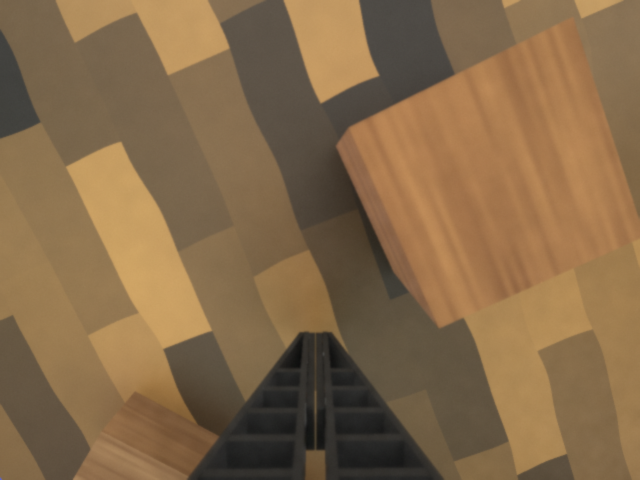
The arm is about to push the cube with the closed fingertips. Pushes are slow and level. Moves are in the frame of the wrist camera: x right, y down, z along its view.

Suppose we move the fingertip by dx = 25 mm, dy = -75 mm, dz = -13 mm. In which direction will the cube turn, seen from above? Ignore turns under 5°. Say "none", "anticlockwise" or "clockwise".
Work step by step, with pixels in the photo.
The push goes from [315, 347] to [395, 116].
In the photo, it goes mostly up.
The center of mass is at [457, 181]. Projected to the push's height, it's at [439, 180].
The push's line passes left of the center of mass.
Pushing up, left of the center of mass, turns it clockwise.
Answer: clockwise

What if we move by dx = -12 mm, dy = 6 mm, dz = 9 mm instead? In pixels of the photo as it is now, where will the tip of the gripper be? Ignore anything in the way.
[283, 356]
